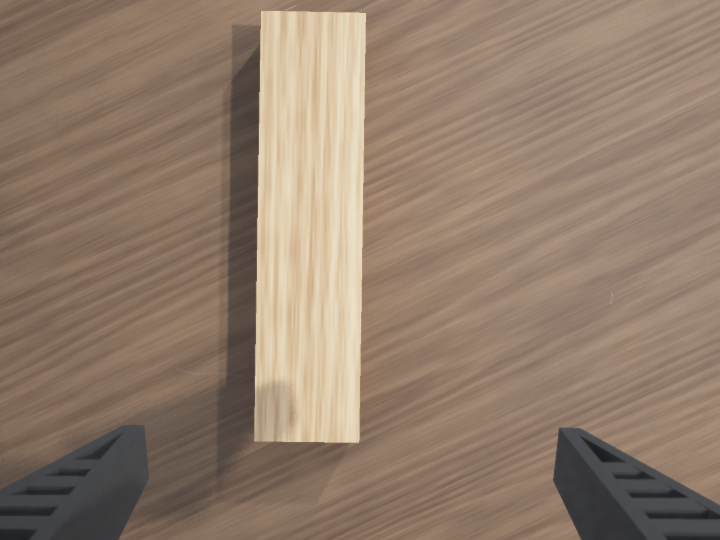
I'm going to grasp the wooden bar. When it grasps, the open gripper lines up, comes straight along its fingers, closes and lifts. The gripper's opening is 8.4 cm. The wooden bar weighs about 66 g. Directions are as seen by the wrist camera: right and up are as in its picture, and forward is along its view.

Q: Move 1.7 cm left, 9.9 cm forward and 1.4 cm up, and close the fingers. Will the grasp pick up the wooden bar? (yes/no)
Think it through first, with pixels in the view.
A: Open fingertips: (199, 330) and (420, 332)
Their height above the table: 0.9 cm
Way in: clear.
The fingers overlap it by 1.1 cm from their tips.
Width at the pads: 3.7 cm
Once gripped, the pads press on it head-on.
Weight: about 66 g
Center of mass: (312, 228)
The pads can hold that.
Answer: yes

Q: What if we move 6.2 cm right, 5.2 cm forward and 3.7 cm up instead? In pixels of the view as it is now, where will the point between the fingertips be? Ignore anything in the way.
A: (561, 272)

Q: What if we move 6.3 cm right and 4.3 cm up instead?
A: (656, 244)
